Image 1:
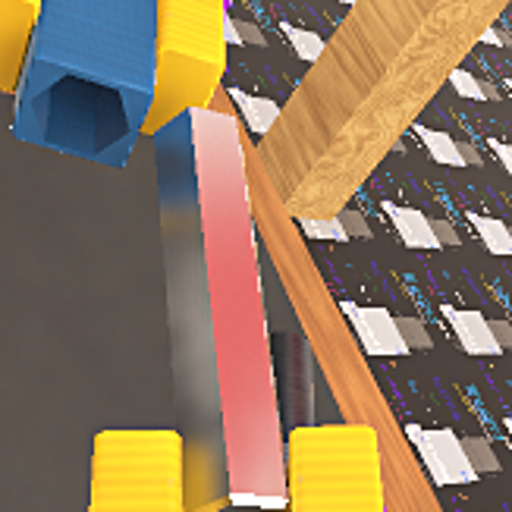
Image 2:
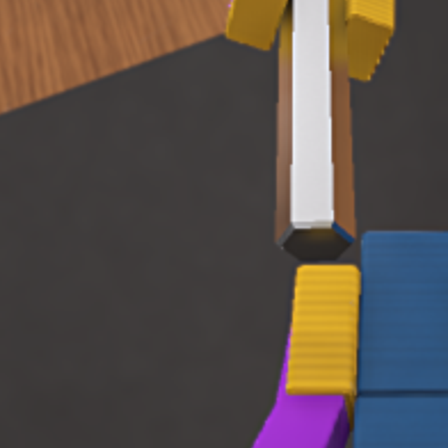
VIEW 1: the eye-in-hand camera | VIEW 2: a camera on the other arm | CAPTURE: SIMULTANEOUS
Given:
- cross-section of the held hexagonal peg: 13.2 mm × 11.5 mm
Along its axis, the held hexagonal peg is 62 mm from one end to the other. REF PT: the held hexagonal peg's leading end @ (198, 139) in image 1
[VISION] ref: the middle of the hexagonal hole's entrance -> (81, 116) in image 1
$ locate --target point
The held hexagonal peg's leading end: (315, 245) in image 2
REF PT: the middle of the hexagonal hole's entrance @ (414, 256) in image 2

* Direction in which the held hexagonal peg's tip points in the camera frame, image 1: [-0.09, -0.86, 0.51]
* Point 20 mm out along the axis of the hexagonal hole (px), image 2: (414, 164)
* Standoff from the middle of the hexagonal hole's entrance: 0.6 mm
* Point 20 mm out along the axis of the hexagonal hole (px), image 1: (71, 223)
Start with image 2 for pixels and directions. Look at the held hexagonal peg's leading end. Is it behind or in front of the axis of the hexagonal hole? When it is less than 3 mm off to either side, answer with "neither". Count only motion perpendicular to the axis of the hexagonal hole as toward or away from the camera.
neither
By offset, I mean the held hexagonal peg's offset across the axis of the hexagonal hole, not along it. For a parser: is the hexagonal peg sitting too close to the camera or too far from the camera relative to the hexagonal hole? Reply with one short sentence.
It is too close to the camera.
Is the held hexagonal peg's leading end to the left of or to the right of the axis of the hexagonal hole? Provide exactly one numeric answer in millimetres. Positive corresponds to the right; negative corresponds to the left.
-16.4
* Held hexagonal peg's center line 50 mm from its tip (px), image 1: (231, 439)
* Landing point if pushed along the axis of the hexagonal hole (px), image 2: (315, 247)
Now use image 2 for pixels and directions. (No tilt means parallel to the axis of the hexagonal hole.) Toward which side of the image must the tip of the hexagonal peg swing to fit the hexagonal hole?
Left
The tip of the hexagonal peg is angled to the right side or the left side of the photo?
It is angled to the right side.
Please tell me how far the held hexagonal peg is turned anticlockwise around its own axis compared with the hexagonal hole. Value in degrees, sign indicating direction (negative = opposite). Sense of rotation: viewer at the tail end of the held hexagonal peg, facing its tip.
1
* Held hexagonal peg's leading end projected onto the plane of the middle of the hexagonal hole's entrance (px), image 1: (198, 136)
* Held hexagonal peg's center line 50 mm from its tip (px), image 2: (313, 33)
